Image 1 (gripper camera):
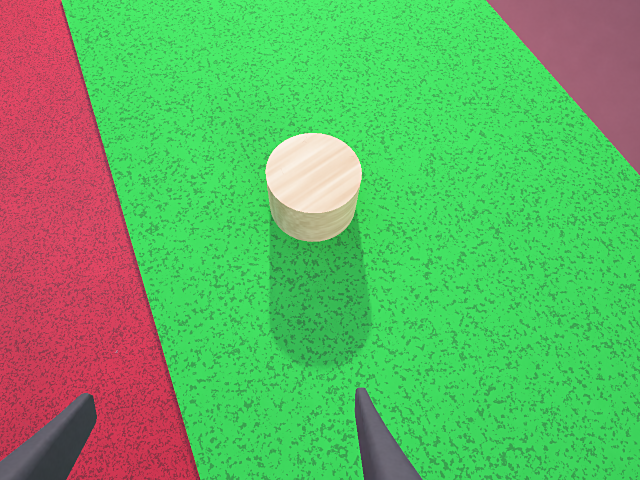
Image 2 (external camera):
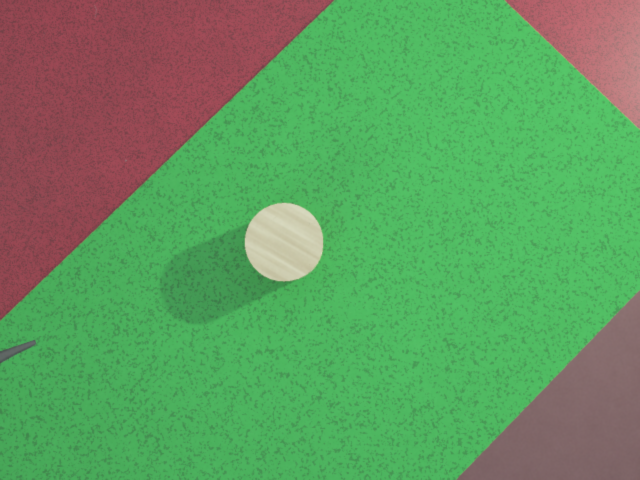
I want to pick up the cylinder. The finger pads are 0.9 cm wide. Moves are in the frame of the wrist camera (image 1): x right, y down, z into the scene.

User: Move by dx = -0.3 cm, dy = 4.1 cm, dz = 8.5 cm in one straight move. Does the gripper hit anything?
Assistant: No

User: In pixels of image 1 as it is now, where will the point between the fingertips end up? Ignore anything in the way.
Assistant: [260, 429]

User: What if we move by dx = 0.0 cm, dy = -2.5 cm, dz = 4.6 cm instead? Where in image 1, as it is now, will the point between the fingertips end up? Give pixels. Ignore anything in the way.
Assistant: [254, 281]

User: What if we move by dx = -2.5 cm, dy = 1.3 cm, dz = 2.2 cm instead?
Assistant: [154, 419]

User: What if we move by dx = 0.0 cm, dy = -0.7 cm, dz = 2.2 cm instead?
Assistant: [242, 351]

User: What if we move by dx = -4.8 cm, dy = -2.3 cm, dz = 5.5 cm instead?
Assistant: [122, 282]
